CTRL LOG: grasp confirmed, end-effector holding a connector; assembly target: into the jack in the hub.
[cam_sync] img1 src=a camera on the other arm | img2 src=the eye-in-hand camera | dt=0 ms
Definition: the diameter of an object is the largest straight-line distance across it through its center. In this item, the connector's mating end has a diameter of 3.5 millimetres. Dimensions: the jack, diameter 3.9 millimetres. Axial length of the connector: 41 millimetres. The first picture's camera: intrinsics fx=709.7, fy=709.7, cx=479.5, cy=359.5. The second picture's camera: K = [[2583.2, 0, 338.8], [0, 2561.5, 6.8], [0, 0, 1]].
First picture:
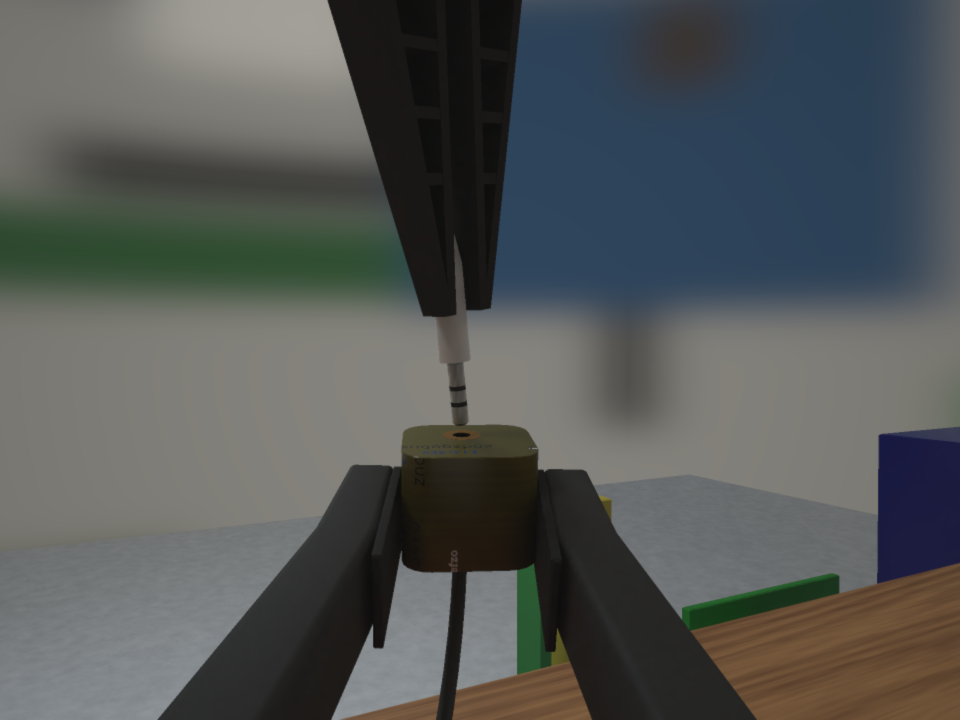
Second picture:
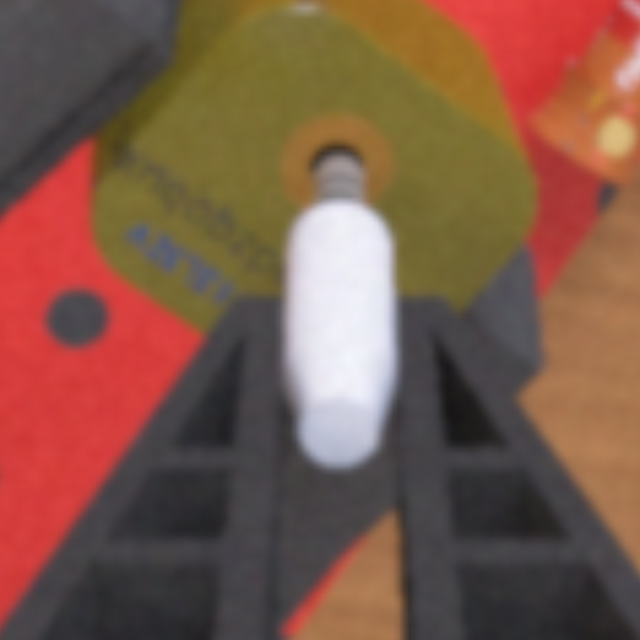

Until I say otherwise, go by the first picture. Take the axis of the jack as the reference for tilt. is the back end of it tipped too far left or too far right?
left
